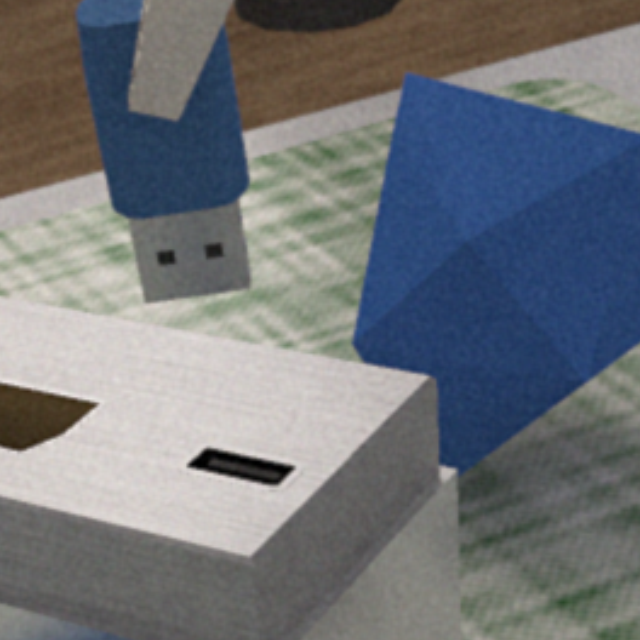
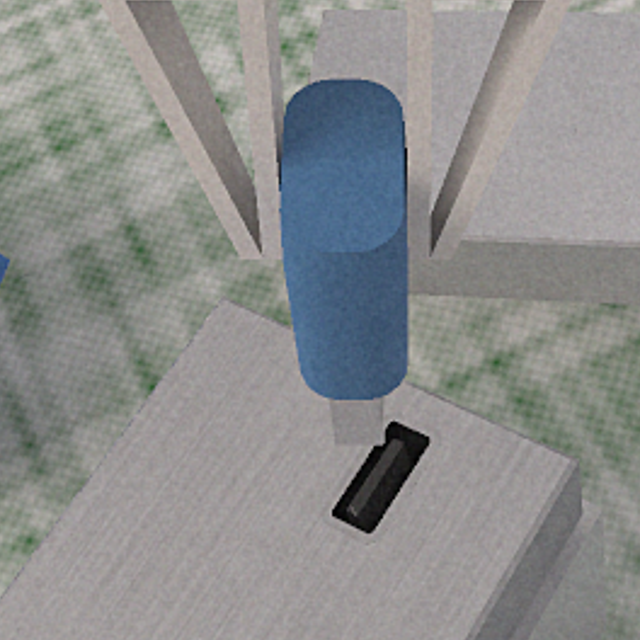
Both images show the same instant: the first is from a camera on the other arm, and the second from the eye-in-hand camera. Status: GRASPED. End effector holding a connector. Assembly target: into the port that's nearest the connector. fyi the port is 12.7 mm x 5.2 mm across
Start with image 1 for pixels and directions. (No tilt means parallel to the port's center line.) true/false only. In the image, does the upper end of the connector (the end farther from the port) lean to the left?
true
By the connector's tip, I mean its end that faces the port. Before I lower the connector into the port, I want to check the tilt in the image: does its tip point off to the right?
Yes
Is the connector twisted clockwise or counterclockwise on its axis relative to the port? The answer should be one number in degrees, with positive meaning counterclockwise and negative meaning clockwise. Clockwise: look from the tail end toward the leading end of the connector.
31
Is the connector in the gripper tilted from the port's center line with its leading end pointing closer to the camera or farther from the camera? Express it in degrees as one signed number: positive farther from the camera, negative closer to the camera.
7
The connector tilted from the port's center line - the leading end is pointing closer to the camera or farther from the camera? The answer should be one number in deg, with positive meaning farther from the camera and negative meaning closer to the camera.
7
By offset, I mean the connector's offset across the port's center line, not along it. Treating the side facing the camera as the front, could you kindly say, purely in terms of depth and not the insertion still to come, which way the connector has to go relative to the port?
Toward the back
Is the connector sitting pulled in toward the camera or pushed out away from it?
Pulled in toward the camera, 1.5 mm.
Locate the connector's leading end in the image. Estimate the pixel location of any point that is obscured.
(197, 286)
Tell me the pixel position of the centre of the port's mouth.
(241, 467)
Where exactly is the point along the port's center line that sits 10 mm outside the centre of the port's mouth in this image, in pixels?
(234, 392)
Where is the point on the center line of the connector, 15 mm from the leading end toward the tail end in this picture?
(176, 169)
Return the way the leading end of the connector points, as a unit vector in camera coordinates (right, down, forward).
[0.19, 0.73, 0.66]
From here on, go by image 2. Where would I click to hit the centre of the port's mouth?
(381, 476)
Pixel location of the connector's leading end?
(360, 384)
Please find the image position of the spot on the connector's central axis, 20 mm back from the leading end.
(351, 270)
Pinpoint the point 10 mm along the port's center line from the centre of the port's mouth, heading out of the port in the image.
(367, 432)
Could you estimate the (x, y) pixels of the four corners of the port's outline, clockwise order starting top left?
(391, 419), (433, 438), (371, 536), (329, 515)
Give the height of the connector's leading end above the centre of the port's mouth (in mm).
24.6
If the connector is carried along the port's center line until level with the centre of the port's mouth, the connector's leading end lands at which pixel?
(396, 501)
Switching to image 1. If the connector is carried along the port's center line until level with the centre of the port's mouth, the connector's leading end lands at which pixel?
(216, 476)
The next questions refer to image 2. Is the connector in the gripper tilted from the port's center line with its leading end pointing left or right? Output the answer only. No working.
Left
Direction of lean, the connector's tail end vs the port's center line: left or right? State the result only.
Right
